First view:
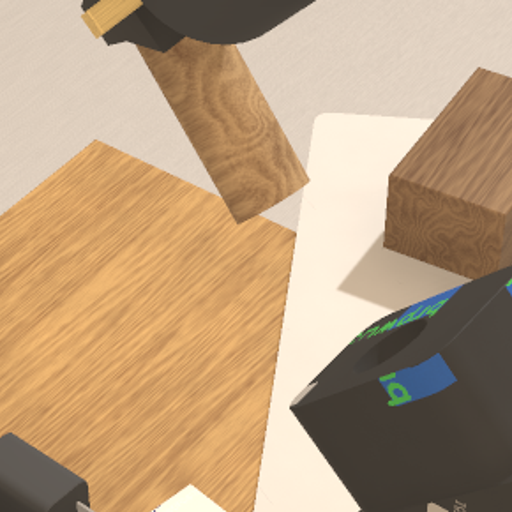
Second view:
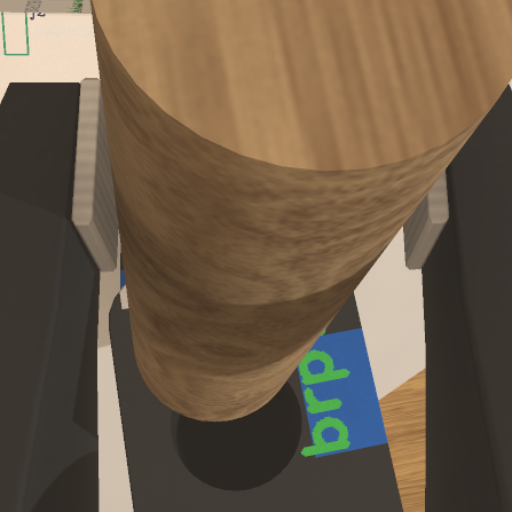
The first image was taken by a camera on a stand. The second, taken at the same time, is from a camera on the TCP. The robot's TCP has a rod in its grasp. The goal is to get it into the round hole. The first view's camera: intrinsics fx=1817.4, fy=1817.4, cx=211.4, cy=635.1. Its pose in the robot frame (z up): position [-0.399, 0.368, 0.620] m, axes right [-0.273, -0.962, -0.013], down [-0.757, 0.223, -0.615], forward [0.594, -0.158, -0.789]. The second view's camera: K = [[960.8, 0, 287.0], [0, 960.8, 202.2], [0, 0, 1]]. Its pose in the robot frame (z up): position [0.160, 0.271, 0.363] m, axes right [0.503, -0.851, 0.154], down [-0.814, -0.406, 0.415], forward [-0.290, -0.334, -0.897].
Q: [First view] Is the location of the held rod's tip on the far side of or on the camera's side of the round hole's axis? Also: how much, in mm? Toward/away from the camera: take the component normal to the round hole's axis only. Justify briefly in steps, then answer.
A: Tip at [273, 202], round hole at [389, 346]
Gap along the axis ≈ 64.4 mm
Pushed straight in, it lands at [376, 352]
Its miss has a component of 2.9 px away from the camera
Scale that way ≈ 0.62 px/mm
Offset = 2.9 / 0.62 = 4.7 mm
Answer: Far side, 4.7 mm
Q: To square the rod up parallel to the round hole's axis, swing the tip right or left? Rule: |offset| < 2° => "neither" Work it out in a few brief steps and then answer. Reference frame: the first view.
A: Tip at [273, 202]
50 mm back along its center line: [200, 71]
If it were straight, that would be at [189, 79]
The difference has a component of 13.4 px right
At about 2.99 px/mm, that's 13.4 / 2.99 = 4.5 mm
Its rear end leans asin(4.5 / 50) = 5° that way, so its tip points left
Answer: Right
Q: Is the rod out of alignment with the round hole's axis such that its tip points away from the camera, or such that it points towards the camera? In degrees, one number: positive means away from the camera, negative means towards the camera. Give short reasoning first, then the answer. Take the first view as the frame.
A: If it were straight, the rod would be seen about 83° from end-on
It's seen about 86° from end-on
Its rear end leans 86 - 83 = 3° away from the camera, so its tip points towards the camera
Answer: -3
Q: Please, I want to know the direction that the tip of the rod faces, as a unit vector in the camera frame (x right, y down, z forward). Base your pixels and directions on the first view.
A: [0.50, 0.82, 0.26]
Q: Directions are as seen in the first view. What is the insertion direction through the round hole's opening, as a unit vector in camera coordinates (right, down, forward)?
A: [0.58, 0.76, 0.29]
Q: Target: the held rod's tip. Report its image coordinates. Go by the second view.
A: [215, 339]
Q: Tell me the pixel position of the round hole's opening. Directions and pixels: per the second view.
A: [236, 422]
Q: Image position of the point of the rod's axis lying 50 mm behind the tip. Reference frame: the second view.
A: [236, 261]
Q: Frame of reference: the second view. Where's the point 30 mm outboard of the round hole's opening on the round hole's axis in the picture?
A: [232, 404]
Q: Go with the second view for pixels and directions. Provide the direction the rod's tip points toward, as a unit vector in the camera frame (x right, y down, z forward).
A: [-0.12, 0.34, 0.93]
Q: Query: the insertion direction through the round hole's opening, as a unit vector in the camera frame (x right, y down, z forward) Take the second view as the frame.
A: [-0.02, 0.34, 0.94]
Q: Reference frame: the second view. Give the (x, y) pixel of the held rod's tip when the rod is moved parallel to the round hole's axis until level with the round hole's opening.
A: [227, 394]
